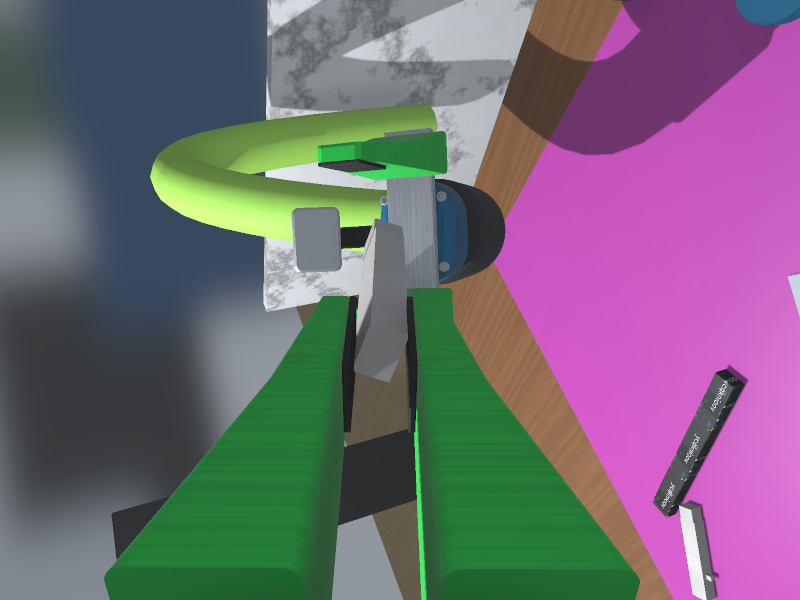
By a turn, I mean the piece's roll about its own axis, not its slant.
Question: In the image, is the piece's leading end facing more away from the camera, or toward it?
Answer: away
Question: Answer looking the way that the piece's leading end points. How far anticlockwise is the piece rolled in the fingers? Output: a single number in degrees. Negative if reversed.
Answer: -19
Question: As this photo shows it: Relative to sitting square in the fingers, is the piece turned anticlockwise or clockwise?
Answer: clockwise
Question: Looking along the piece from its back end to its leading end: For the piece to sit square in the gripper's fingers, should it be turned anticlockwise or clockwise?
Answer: anticlockwise
